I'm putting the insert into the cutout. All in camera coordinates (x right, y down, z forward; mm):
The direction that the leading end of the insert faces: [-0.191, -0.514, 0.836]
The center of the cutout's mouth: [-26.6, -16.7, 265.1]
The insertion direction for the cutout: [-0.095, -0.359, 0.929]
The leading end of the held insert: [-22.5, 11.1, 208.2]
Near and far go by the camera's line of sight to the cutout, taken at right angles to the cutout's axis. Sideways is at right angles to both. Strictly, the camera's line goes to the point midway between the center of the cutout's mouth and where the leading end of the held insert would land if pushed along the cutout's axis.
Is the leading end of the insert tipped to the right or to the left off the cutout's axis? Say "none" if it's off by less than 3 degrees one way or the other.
left
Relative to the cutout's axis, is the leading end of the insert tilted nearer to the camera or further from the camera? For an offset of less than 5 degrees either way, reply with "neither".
nearer
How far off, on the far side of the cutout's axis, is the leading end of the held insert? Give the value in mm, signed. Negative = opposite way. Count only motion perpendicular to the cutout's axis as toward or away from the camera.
5.5
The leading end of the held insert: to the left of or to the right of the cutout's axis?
left
